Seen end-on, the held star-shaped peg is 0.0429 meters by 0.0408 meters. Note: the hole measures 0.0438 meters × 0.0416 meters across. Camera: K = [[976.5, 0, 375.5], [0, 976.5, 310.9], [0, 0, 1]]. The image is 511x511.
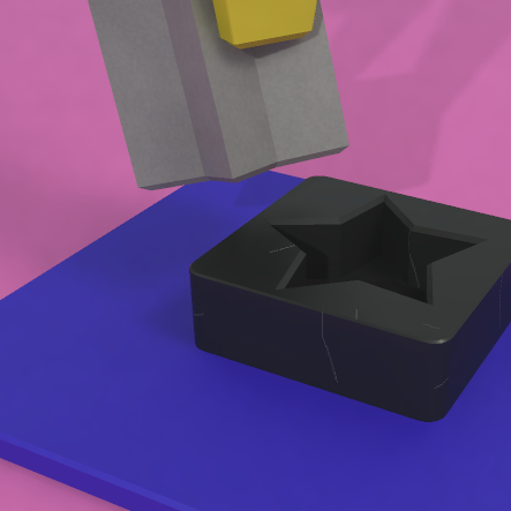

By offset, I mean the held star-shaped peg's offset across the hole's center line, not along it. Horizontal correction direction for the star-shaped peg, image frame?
right

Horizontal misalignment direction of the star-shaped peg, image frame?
left

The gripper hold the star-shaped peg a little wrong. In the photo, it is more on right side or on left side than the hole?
Left side

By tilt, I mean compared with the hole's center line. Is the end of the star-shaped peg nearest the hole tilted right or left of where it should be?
right

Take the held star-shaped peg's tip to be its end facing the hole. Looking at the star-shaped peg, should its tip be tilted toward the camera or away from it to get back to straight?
away

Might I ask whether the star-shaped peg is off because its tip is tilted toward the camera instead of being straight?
Yes

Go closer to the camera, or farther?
Closer.

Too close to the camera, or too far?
Too far.
